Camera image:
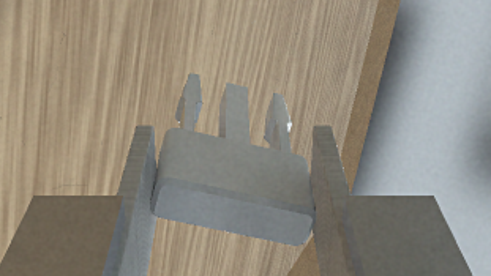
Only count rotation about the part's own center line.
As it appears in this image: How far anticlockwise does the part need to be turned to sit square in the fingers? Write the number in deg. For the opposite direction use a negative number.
+15
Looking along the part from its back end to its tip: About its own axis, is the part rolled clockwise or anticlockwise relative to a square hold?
Clockwise
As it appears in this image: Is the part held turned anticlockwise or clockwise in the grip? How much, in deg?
Clockwise, 15°
